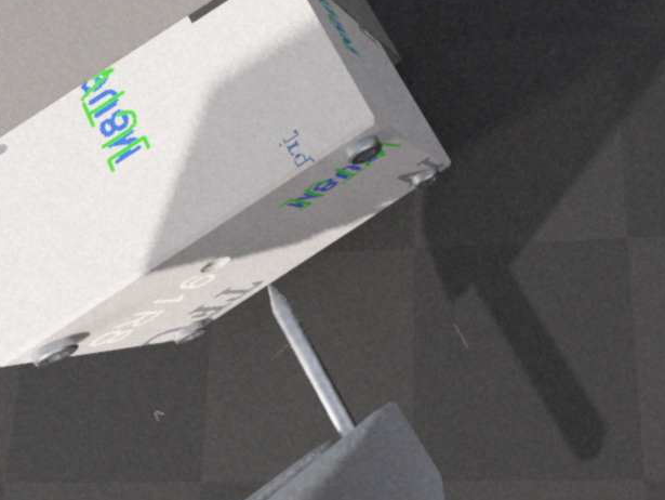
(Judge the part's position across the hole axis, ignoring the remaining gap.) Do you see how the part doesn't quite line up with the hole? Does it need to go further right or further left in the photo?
It needs to go further left.
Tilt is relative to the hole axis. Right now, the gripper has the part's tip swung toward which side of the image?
Left
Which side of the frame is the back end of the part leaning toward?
Right
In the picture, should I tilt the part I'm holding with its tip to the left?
No
